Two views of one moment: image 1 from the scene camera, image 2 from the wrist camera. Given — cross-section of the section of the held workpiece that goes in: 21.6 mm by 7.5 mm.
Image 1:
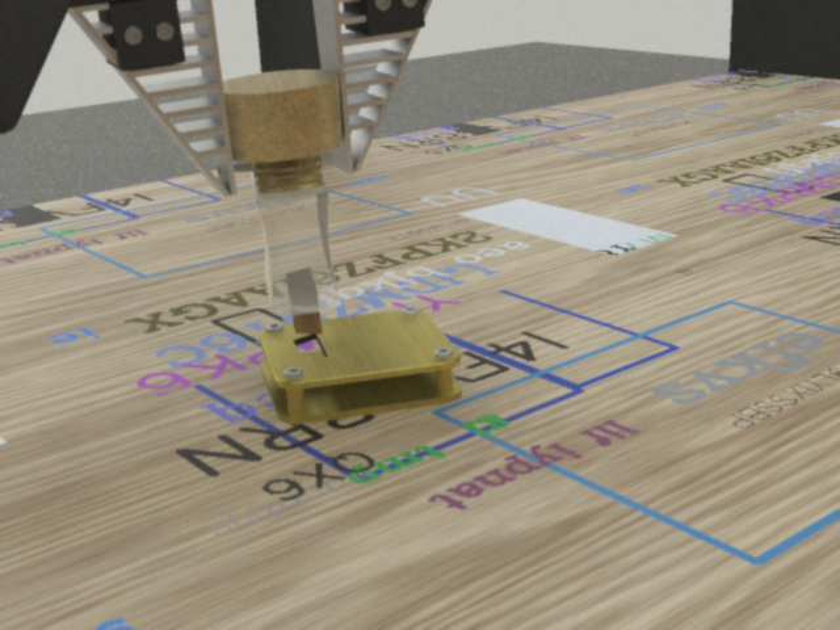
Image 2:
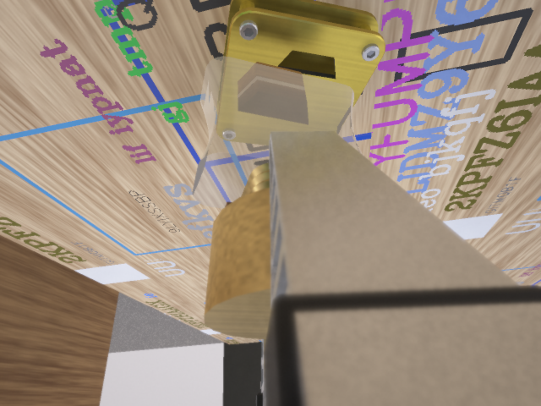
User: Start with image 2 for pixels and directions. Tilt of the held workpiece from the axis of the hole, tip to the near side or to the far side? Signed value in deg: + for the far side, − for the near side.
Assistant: 2.8

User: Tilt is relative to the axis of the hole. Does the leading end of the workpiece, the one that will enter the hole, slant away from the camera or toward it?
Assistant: away

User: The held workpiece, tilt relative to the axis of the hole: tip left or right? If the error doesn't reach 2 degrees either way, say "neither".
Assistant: neither

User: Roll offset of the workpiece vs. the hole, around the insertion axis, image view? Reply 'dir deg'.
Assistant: cw 4.2

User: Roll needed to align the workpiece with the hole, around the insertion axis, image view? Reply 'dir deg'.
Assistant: ccw 4.2

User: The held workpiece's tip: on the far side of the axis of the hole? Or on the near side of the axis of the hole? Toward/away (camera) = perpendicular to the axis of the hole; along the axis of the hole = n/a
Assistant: Near side

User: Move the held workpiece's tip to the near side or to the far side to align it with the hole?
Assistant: Far side
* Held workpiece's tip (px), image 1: [306, 323]
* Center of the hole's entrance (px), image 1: [309, 346]
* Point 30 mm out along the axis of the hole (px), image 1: [302, 253]
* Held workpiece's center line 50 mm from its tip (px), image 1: [285, 159]
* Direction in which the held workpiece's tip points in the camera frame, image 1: [0.08, 0.93, 0.36]
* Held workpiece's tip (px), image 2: [275, 77]
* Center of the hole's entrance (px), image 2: [309, 64]
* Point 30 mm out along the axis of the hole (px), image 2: [321, 130]
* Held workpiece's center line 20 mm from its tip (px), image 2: [280, 123]
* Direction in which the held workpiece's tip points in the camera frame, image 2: [-0.05, -0.83, 0.55]
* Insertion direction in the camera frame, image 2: [-0.05, -0.86, 0.51]
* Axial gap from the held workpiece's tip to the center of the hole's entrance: 12.3 mm
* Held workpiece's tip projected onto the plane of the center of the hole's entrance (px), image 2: [272, 51]
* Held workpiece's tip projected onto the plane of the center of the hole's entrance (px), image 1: [309, 362]

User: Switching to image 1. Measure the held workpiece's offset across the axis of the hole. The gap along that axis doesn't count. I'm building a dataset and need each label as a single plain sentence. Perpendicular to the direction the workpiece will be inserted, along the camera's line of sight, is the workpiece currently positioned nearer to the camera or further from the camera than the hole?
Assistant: It is positioned nearer to the camera.

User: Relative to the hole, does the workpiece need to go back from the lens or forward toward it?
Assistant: Back from the lens, 13.5 mm.

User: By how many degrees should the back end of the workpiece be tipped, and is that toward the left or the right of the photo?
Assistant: 2.6°, toward the right.

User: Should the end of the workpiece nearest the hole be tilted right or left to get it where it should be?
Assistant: left
